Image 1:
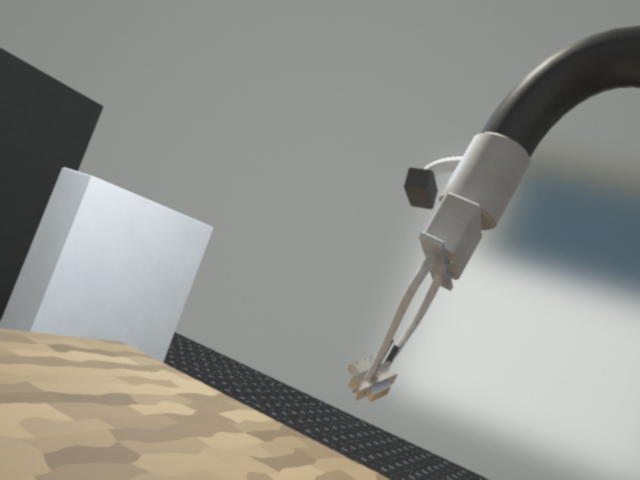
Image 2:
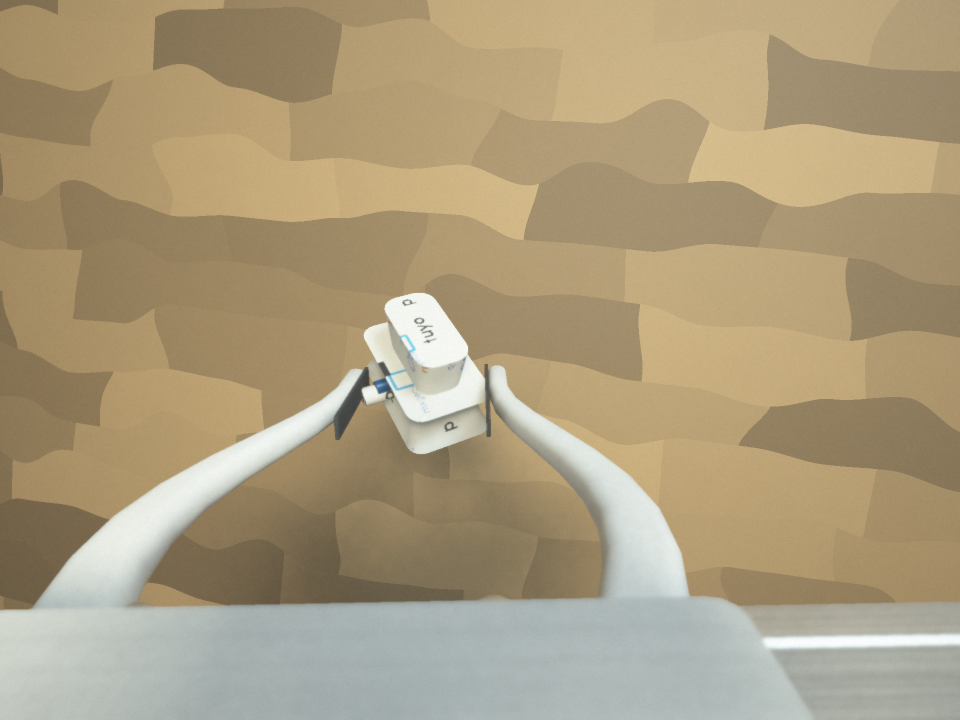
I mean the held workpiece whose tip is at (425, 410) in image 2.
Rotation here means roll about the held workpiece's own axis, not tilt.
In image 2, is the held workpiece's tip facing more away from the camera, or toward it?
away

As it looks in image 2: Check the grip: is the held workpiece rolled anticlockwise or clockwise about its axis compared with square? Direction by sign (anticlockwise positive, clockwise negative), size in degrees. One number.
26
